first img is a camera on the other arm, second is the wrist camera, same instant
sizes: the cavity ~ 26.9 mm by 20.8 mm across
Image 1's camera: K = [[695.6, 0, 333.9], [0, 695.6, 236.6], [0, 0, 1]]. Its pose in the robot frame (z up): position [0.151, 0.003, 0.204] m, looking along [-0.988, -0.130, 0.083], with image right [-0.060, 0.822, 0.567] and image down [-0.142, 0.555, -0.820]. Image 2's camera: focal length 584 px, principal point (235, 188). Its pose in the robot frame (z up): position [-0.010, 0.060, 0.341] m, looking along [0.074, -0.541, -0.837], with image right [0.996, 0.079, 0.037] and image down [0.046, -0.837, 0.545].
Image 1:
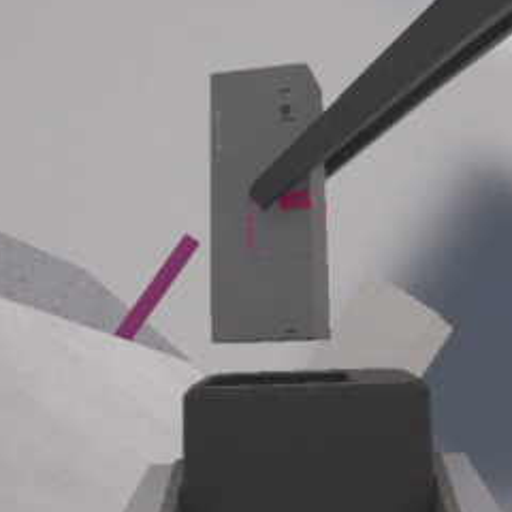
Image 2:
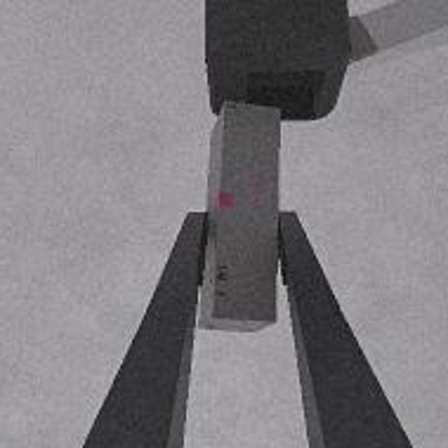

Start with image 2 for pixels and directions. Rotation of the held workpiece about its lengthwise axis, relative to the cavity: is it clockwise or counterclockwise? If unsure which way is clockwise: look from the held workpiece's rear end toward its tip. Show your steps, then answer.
Across its tip, its midline runs from (217, 117) to (270, 124)
Matched to the cavity, that would run from (216, 120) to (271, 122)
So it's rolled about 13° clockwise
Final answer: clockwise

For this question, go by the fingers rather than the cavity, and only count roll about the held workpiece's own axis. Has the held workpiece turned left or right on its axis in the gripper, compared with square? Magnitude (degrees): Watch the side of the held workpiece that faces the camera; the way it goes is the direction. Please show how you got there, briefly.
Across its tip, its midline runs from (217, 117) to (270, 124)
Square in the fingers, that would run from (216, 120) to (271, 122)
So it's rolled about 13° right
Final answer: right, 13°

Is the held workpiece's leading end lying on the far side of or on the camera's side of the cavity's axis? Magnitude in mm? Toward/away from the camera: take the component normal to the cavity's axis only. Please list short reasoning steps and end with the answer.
Image 2: tip at (243, 121), cavity at (283, 96)
Image 1: tip at (272, 341), cavity at (279, 379)
Let g be the gap along the axis, d the offset away from image 2's camera, and s the offset to the right in image 2
s ≈ -11.6 mm
In image 2 it looks 6.2 mm out along the axis: 0.87 g + 0.49 d + 0.02 s = 6.2
In image 1 it looks -1.2 mm across the axis (right is positive): -1.0 d + 0.01 s = -1.2
Solving: g = 6.8 mm, d = 1.1 mm
Final answer: far side, 1.1 mm

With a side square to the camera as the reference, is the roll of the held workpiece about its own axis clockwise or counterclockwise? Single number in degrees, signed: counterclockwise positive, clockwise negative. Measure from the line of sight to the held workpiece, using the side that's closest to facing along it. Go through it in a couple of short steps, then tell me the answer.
Across its tip, its midline runs from (217, 117) to (270, 124)
Square to the camera, that would run from (216, 120) to (271, 122)
So it's rolled about 12° clockwise
Final answer: -12

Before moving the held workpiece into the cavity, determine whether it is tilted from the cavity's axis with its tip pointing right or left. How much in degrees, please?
right, 3°

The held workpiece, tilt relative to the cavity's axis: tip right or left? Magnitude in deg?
right, 3°
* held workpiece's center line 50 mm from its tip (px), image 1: (268, 113)
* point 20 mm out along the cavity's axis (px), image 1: (277, 275)
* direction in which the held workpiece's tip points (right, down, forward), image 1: [0.03, 0.98, -0.17]
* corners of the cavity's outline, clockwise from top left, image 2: (247, 72), (326, 70), (314, 117), (247, 119)
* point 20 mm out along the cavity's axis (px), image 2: (286, 160)
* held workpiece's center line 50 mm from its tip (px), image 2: (236, 296)
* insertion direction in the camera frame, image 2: [-0.02, -0.93, 0.36]
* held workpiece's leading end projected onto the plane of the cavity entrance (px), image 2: (243, 100)
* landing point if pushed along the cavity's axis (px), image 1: (273, 374)
